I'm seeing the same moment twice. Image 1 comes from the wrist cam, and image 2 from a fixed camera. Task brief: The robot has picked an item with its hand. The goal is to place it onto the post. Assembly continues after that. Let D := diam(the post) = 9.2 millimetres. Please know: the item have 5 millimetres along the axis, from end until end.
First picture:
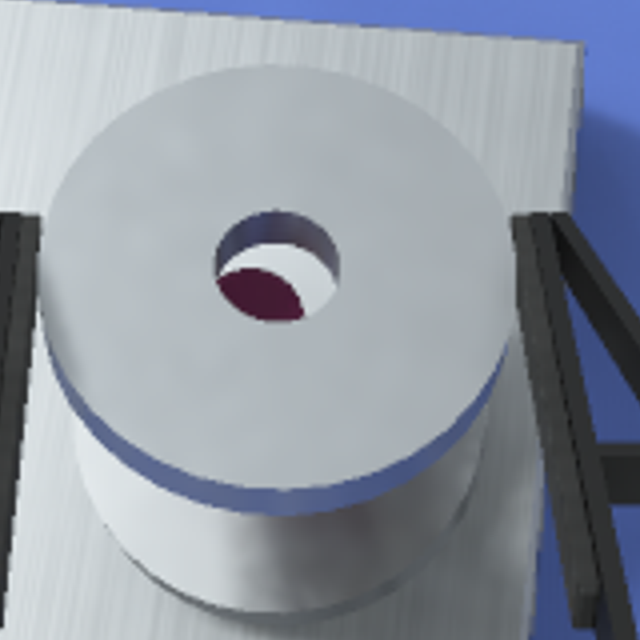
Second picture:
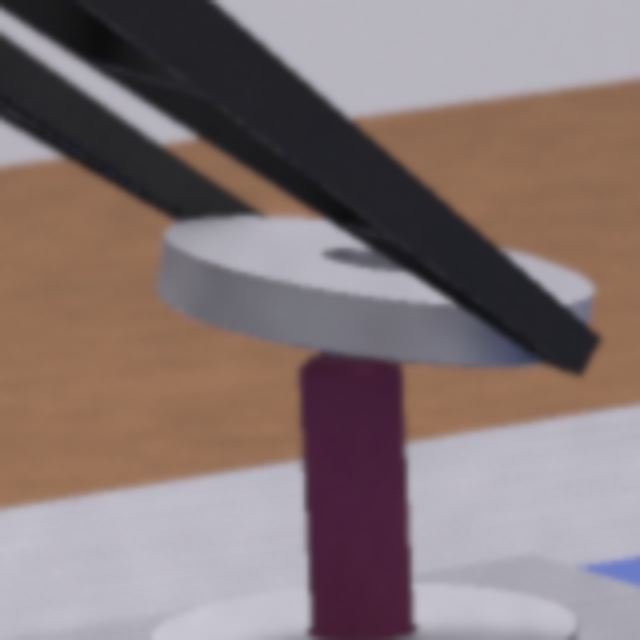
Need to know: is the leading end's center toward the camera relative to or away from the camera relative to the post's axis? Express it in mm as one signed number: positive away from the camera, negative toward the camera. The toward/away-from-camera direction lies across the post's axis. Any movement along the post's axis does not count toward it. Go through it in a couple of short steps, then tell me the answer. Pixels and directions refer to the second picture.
The second picture: leading end at x=369, y=320, post at x=349, y=356
The first picture: leading end at x=275, y=297, post at x=247, y=316
Let g be the gap along the axis, d the offset away from the second picture's camera, and s the offset to the right in the second picture
s ≈ 1.9 mm
In the second picture it looks 3.1 mm out along the axis: 0.98 g + 0.18 d = 3.1
In the first picture it looks 0.7 mm out along the axis: 0.34 g + 0.77 d + 0.54 s = 0.7
Solving: g = 3.5 mm, d = -2.0 mm
Answer: -2.0
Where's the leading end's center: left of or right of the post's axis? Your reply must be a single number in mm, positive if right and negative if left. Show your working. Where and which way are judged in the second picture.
Leading end at x=369, y=320, post at x=349, y=356
Gap along the axis ≈ 3.5 mm
Pushed straight on, it lands at x=371, y=359
Its miss has a component of 21.3 px right
Scale that way ≈ 11.42 px/mm
Offset = 21.3 / 11.42 = 1.9 mm
Answer: 1.9
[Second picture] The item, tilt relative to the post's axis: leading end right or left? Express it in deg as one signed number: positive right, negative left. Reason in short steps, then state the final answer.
Leading end at x=369, y=320
10 mm back along its center line: x=385, y=209
If it were straight, that would be at x=364, y=208
The difference has a component of 20.9 px right
At about 11.52 px/mm, that's 20.9 / 11.52 = 1.8 mm
Its tail end leans asin(1.8 / 10) = 10° that way, so its leading end points left
Answer: -10
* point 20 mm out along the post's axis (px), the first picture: x=217, y=228
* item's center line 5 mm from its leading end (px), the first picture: x=277, y=268
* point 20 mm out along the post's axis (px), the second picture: x=339, y=133
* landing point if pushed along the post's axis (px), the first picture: x=280, y=312
